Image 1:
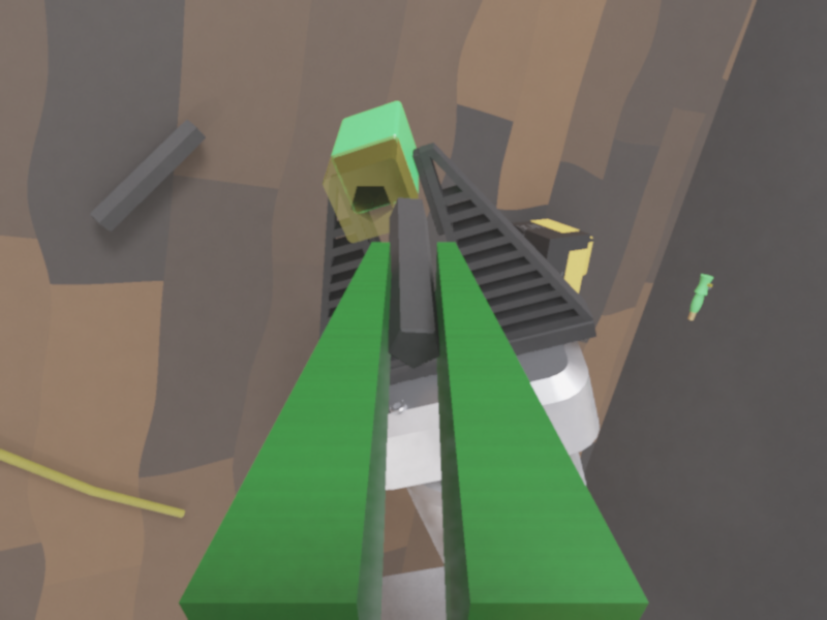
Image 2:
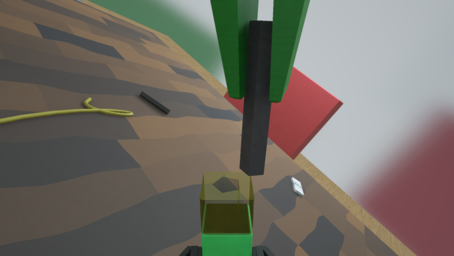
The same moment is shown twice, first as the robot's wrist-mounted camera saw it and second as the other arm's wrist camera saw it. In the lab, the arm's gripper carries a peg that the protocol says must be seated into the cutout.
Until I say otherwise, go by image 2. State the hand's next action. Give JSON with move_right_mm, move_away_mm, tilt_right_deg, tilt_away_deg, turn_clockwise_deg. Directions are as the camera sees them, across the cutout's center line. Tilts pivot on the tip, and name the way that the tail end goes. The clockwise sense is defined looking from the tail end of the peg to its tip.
{"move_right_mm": -8.1, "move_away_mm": 1.3, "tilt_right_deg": -2, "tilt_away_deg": 0, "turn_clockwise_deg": -5}
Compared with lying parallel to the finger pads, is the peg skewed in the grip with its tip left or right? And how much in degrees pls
Left, 2°
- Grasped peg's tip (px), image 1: (408, 212)
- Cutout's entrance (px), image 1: (371, 202)
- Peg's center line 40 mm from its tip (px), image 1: (415, 335)
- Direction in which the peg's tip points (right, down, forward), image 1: [-0.03, -0.59, 0.81]
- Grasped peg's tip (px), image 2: (252, 170)
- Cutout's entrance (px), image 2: (226, 184)
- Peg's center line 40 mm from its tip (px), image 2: (264, 33)
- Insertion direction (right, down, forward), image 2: [0.00, 0.93, 0.37]
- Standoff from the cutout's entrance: 6 mm
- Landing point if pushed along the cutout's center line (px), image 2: (251, 187)
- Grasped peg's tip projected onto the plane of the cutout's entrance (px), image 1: (408, 199)
